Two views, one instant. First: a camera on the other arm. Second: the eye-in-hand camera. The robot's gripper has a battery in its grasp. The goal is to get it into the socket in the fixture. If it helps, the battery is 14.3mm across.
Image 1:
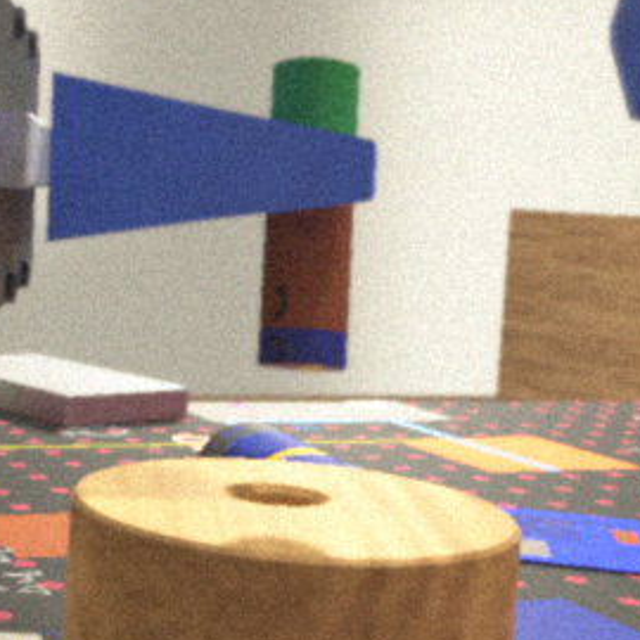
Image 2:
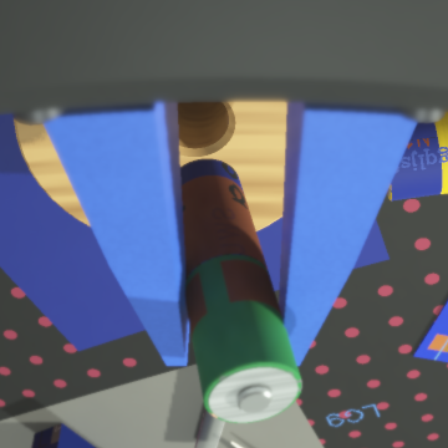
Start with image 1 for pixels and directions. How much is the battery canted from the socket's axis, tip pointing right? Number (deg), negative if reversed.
1
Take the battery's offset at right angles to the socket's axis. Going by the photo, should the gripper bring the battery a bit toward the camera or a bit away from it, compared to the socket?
A bit toward the camera, 3 mm.
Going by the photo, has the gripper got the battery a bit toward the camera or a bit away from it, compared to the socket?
A bit away from the camera, 3 mm.
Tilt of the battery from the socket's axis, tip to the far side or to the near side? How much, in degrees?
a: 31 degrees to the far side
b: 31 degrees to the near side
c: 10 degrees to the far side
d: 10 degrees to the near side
d
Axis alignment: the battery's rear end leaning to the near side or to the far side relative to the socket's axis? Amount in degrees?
Far side, 10 degrees
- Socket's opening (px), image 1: (277, 494)
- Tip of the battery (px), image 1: (301, 368)
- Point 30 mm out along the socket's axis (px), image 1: (289, 307)
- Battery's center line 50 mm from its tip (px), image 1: (316, 67)
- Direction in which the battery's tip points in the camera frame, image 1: [-0.07, 0.99, -0.13]
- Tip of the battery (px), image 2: (203, 188)
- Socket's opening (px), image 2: (193, 123)
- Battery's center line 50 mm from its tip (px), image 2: (253, 396)
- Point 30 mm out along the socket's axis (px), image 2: (185, 207)
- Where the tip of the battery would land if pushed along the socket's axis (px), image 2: (206, 134)
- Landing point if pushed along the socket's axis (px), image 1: (293, 491)
